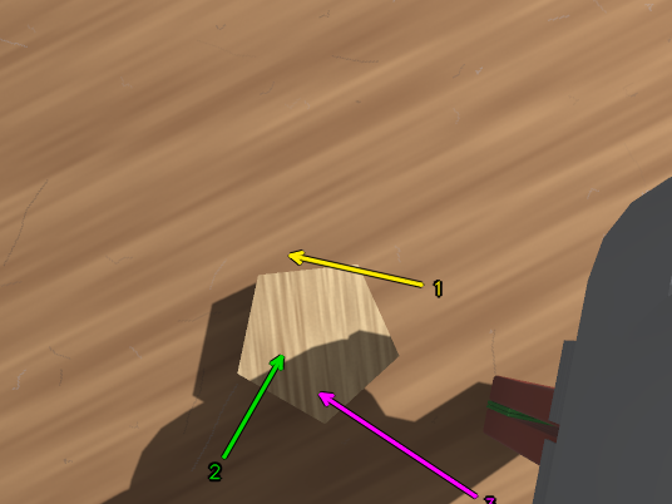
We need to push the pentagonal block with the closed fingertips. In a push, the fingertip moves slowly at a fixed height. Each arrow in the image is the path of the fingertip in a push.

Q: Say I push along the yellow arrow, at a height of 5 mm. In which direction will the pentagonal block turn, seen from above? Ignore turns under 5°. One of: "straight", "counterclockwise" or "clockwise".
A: counterclockwise
